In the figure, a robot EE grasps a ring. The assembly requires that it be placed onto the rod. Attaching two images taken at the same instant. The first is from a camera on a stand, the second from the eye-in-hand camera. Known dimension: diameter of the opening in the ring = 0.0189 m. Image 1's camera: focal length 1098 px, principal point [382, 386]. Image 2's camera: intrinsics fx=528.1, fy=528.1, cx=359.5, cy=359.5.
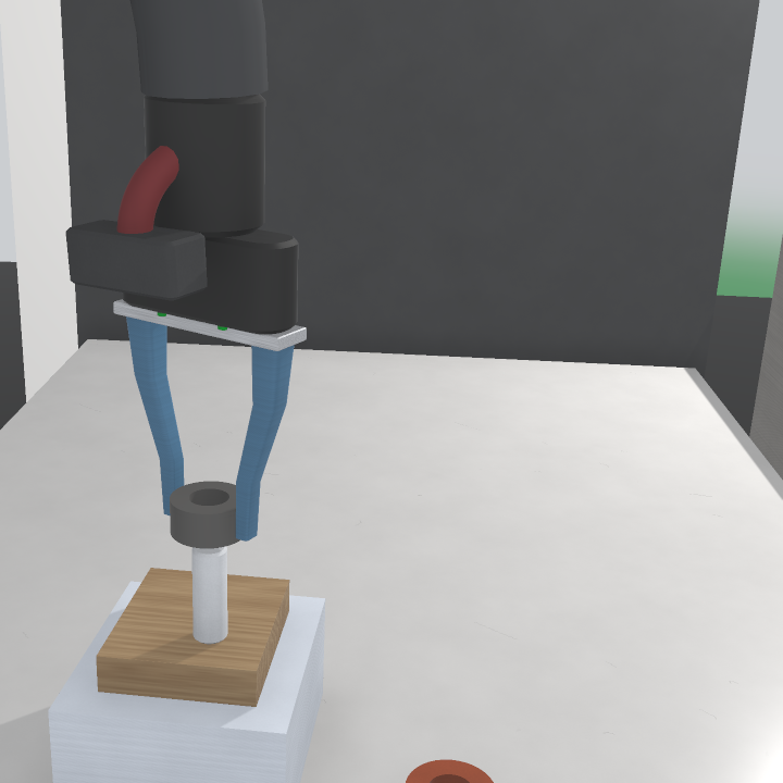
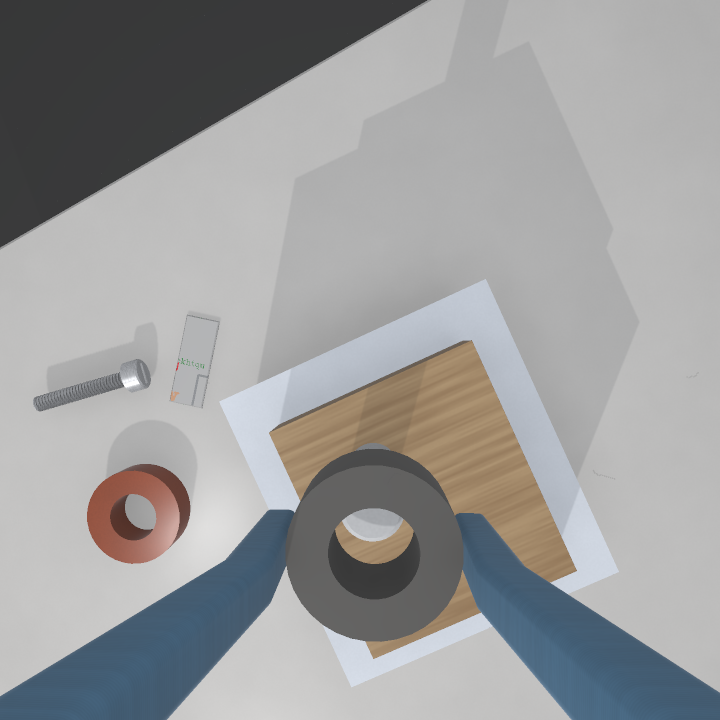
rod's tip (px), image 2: [372, 510]
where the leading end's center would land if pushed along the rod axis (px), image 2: [374, 513]
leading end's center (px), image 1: [209, 530]
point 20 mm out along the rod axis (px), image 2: [371, 539]
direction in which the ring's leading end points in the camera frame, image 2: [0.03, -0.03, 1.00]
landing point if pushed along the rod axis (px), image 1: [209, 546]
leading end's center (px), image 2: [374, 524]
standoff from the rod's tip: 8 mm

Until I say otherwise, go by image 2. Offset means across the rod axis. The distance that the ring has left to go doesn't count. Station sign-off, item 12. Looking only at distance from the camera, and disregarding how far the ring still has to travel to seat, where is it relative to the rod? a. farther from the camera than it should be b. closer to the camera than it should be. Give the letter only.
a

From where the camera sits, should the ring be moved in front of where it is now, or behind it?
in front
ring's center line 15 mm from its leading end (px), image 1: [209, 502]
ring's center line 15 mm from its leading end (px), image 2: [374, 549]
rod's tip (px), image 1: [209, 547]
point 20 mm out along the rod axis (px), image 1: [209, 508]
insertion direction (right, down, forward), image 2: [0.03, -0.03, 1.00]
